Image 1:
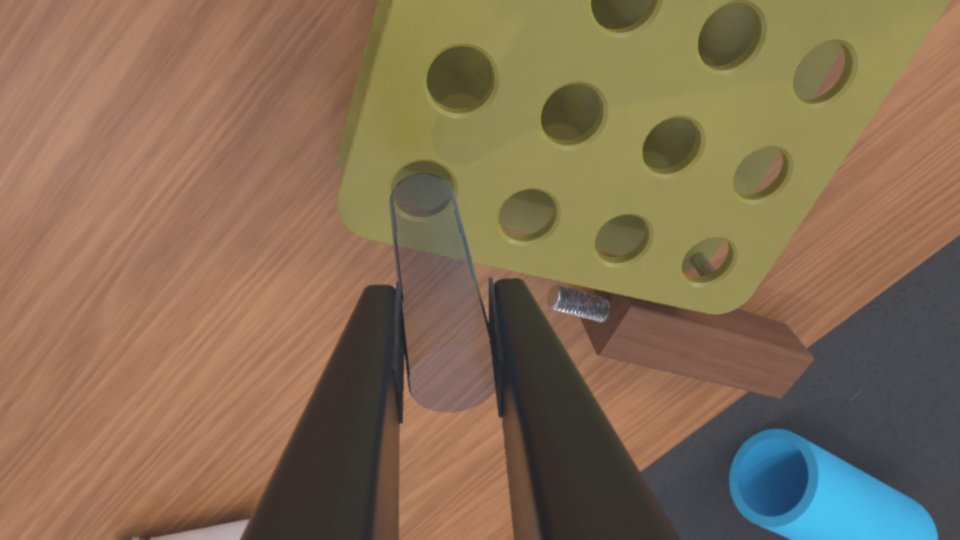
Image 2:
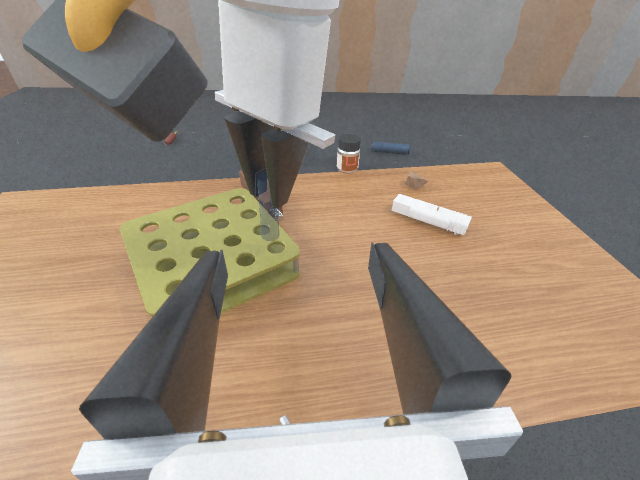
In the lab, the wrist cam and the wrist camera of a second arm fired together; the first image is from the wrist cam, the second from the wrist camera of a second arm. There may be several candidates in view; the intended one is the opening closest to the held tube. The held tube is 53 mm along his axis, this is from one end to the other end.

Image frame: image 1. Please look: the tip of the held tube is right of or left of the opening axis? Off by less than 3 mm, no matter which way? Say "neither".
neither
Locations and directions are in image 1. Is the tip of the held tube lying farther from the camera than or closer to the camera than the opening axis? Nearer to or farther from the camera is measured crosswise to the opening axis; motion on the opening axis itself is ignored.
Closer
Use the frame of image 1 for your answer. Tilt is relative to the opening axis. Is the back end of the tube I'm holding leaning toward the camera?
No.
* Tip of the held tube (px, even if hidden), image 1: [422, 200]
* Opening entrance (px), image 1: [423, 191]
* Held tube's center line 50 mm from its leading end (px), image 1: [452, 364]
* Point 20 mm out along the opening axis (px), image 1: [431, 234]
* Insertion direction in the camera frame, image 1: [-0.17, -0.56, 0.81]
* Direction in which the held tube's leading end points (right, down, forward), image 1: [-0.17, -0.59, 0.79]
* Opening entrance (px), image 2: [276, 246]
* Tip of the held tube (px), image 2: [270, 236]
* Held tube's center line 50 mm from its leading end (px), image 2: [267, 181]
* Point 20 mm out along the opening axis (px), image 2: [274, 228]
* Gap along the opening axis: 17.3 mm
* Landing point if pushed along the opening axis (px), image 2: [272, 251]
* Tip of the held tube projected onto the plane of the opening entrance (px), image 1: [415, 165]
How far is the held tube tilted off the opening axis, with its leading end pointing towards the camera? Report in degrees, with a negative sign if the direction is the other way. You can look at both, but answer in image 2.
2
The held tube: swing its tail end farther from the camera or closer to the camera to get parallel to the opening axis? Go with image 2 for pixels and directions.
Closer
